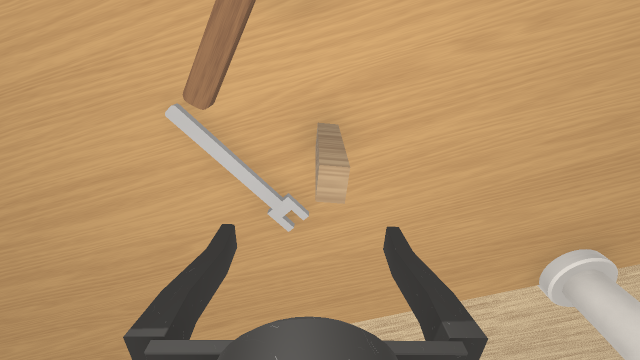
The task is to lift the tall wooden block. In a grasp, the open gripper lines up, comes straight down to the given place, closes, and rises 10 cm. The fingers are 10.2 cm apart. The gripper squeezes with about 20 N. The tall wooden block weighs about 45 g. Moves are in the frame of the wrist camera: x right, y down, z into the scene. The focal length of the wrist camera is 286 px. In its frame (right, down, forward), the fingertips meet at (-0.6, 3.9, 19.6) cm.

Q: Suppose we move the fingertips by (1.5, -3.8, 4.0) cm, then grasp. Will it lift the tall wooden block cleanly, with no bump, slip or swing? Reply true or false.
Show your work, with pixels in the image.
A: Open fingertips: (269, 180) and (392, 183)
Their height above the table: 8.9 cm
Way in: clear.
The fingers overlap it by 2.6 cm from their tips.
Width at the pads: 2.2 cm
Once gripped, the pads press on it head-on.
Weight: about 45 g
Center of mass: (328, 156), 1.0 cm horizontally from the middle of where it's gripped
The pads can hold that.
Answer: true
